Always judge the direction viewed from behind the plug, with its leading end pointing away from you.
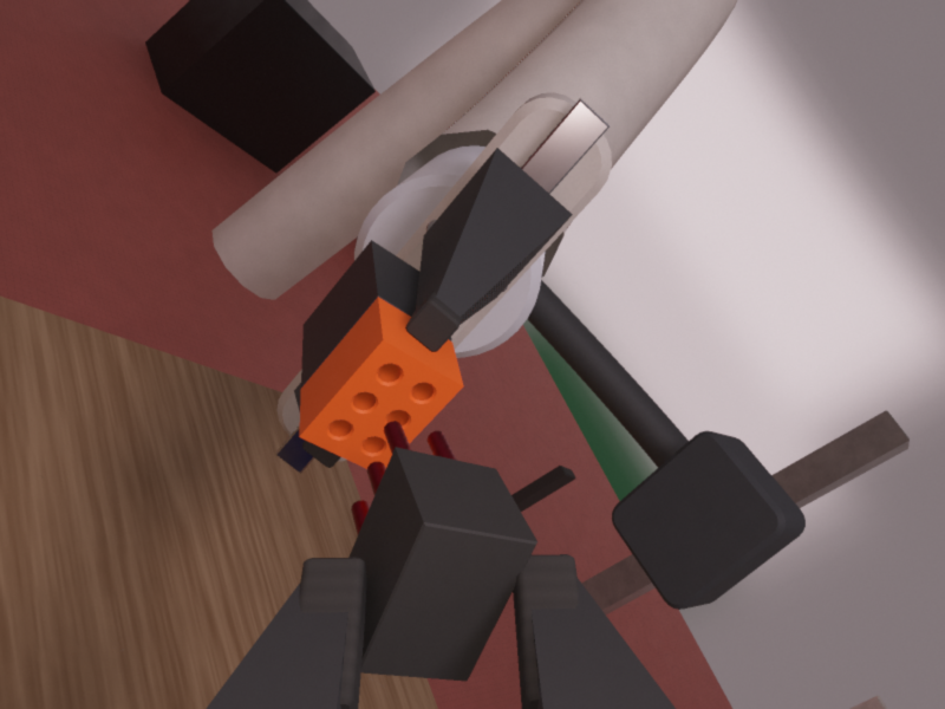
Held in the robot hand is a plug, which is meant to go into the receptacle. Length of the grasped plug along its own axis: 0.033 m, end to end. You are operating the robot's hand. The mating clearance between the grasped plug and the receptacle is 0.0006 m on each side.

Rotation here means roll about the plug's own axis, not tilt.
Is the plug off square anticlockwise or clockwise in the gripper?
clockwise
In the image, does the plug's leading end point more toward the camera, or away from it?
away
